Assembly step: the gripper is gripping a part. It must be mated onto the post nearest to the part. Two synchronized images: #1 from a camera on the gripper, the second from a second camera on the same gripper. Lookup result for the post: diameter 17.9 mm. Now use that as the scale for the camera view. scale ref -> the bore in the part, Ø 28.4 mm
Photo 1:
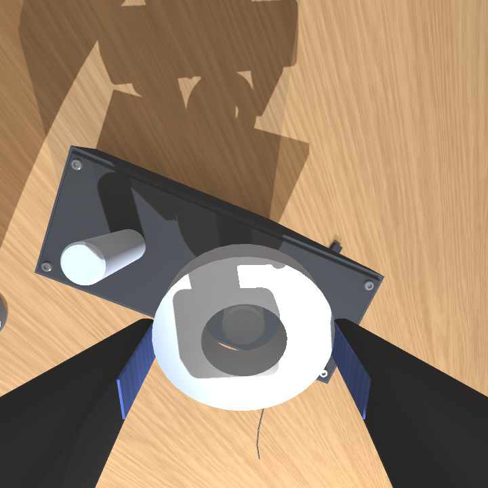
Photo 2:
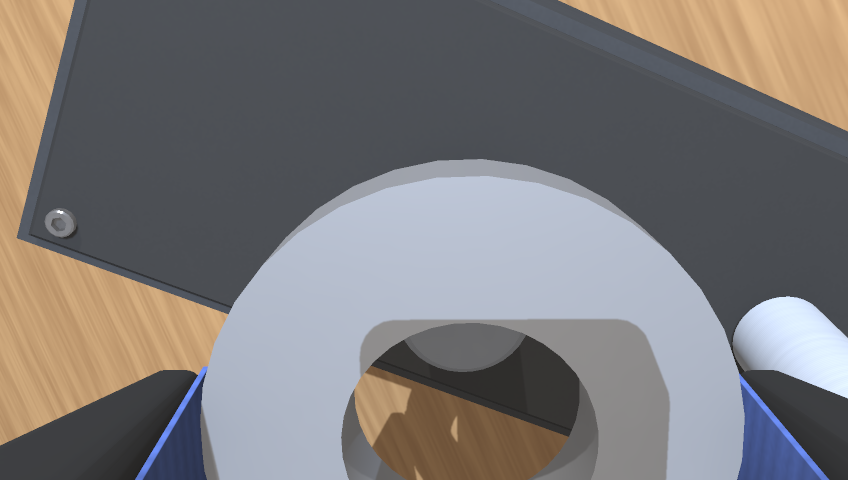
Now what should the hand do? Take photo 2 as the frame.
Tilt the part's back end 8° away from the camera, pivoting on its leading end. Move the part 7 mm towards the camera. Then slide it straight on.
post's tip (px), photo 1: [243, 327]
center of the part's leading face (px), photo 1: [243, 319]
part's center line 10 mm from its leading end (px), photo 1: [244, 336]
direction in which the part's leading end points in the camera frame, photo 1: [-0.03, -0.30, 0.95]
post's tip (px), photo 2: [464, 317]
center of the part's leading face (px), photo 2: [466, 395]
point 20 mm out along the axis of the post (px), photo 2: [473, 402]
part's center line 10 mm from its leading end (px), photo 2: [468, 433]
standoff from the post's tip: 8 mm
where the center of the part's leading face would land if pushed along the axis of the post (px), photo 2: [463, 364]
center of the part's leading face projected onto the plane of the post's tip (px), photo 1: [243, 310]

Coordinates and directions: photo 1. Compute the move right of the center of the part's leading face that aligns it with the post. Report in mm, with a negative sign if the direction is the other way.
0

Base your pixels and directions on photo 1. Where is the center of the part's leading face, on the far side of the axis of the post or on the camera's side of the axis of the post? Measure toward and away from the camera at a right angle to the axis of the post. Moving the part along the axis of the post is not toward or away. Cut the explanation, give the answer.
camera's side

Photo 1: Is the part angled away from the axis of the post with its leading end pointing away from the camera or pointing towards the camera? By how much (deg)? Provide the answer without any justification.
towards, 8°

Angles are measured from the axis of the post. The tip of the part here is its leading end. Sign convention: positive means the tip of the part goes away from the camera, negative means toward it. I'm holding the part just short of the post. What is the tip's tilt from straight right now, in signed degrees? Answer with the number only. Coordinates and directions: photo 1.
-8
